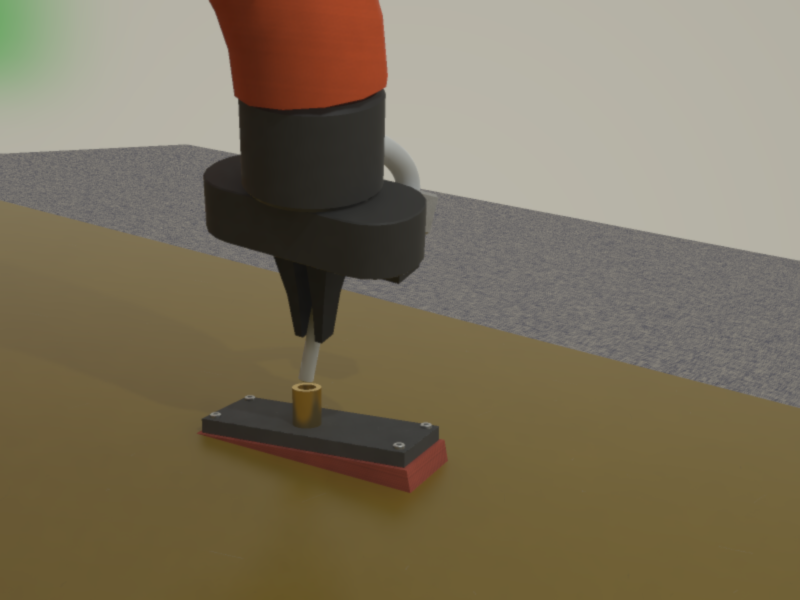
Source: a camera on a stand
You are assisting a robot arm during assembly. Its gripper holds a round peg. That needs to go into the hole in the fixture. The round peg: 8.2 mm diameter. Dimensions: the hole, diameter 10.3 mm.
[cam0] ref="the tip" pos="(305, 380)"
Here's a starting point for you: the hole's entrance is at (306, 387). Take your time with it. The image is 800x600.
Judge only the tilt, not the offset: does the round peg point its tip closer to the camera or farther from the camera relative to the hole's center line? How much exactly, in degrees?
1 deg closer

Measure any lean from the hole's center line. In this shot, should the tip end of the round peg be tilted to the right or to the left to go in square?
It should be tilted to the right.

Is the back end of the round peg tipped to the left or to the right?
right

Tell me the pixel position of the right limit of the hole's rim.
(316, 386)

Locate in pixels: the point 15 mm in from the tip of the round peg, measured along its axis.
(310, 354)

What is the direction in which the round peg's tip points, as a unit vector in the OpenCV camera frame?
[-0.19, 0.96, 0.18]

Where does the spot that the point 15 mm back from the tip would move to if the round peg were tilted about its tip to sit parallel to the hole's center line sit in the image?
(305, 353)

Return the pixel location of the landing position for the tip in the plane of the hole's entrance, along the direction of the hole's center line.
(305, 387)

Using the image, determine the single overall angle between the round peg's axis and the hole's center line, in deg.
11
